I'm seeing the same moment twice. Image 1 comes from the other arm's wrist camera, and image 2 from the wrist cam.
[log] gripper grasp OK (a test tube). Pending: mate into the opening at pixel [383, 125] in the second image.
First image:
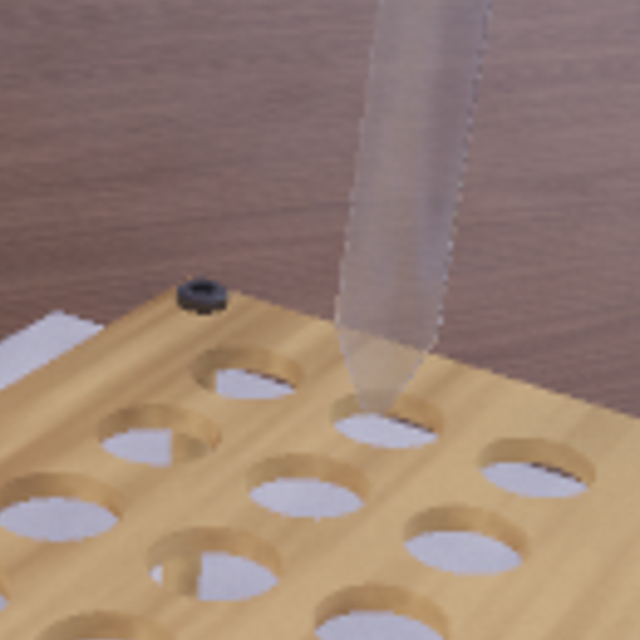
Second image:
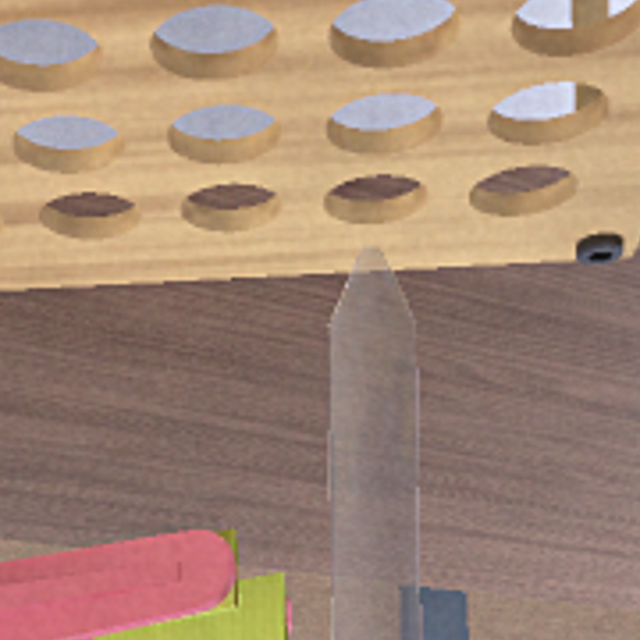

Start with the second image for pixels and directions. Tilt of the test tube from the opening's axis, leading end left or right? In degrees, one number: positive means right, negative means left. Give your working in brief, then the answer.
Leading end at [370, 250]
30 mm back along its center line: [374, 504]
If it were straight, that would be at [376, 502]
The difference has a component of 2.1 px left
At about 8.88 px/mm, that's 2.1 / 8.88 = 0.2 mm
Its tail end leans asin(0.2 / 30) = 0° that way
So: 0
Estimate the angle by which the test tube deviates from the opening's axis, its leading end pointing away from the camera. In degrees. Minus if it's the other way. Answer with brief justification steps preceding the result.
If it were straight, the test tube would be seen about 66° from end-on
It's seen about 68° from end-on
Its tail end leans 68 - 66 = 2° away from the camera, so its leading end points toward the camera
So: -2
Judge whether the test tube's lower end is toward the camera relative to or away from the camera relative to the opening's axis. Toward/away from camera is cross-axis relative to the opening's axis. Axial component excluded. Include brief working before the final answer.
The second image: leading end at [370, 250], opening at [383, 125]
The first image: leading end at [373, 410], opening at [308, 484]
Let g be the gap along the axis, d the offset away from the second image's camera, and s the offset to the right in the second image
s ≈ -1.7 mm
In the second image it looks 13.3 mm out along the axis: 0.88 g + 0.48 d = 13.3
In the first image it looks 5.7 mm across the axis (right is positive): 0.92 d + 0.39 s = 5.7
Solving: g = 11.3 mm, d = 6.9 mm
So: away
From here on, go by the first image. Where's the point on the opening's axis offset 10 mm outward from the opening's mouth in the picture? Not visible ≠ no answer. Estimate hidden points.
[316, 398]
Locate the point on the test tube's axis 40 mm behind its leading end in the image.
[430, 30]
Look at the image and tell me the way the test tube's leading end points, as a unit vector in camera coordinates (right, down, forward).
[-0.16, 0.91, 0.38]
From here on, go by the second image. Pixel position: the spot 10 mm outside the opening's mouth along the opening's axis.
[385, 210]
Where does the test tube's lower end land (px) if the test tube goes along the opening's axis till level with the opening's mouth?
[369, 157]
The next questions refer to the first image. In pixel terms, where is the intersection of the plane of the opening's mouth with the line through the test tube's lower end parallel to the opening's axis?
[362, 511]
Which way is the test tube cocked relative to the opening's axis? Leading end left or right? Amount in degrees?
left, 2 degrees
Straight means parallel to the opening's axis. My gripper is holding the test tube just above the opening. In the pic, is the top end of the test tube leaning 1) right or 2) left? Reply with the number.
1
